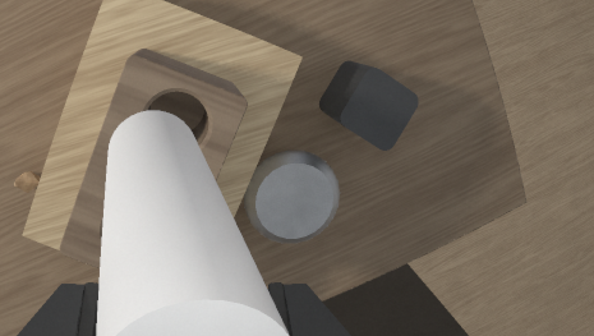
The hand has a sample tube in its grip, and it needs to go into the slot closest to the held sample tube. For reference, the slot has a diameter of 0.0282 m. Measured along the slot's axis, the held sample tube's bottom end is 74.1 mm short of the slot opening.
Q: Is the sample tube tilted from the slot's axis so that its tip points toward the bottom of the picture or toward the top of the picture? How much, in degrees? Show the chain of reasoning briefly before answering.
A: Tip at [152, 153]
50 mm back along its center line: [165, 218]
If it were straight, that would be at [140, 206]
The difference has a component of 11.7 px toward the bottom of the picture
At about 4.27 px/mm, that's 11.7 / 4.27 = 2.7 mm
Its rear end leans asin(2.7 / 50) = 3° that way, so its tip points toward the top of the picture
Answer: Up, 3°
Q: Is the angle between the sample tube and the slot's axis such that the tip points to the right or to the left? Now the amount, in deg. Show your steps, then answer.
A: Tip at [152, 153]
50 mm back along its center line: [165, 218]
If it were straight, that would be at [140, 206]
The difference has a component of 23.9 px to the right
At about 4.54 px/mm, that's 23.9 / 4.54 = 5.3 mm
Its rear end leans asin(5.3 / 50) = 6° that way, so its tip points to the left
Answer: Left, 6°
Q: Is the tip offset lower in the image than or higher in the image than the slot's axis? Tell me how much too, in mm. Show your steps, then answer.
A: Tip at [152, 153], slot at [176, 124]
Gap along the axis ≈ 74.1 mm
Pushed straight in, it lands at [161, 113]
Its miss has a component of 11.0 px toward the top of the picture
Scale that way ≈ 2.27 px/mm
Offset = 11.0 / 2.27 = 4.8 mm
Answer: Higher, 4.8 mm
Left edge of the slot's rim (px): [144, 124]
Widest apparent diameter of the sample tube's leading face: 80 px
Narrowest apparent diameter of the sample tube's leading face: 76 px
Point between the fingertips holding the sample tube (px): [183, 302]
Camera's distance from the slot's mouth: 24.5 cm
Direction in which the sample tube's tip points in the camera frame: [-0.11, -0.27, 0.96]
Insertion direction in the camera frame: [0.00, -0.22, 0.98]
